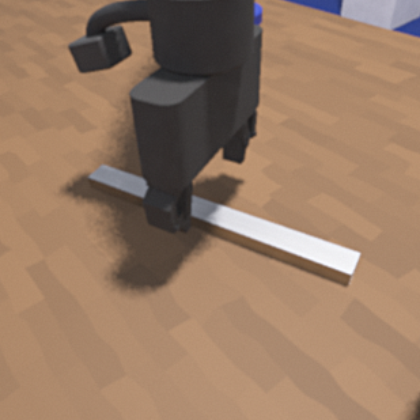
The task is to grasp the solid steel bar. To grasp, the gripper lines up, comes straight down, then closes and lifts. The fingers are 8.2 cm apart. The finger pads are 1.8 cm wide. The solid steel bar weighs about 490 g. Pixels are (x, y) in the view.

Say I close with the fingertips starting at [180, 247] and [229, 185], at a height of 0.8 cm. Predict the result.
It's held firmly, and lifts cleanly.
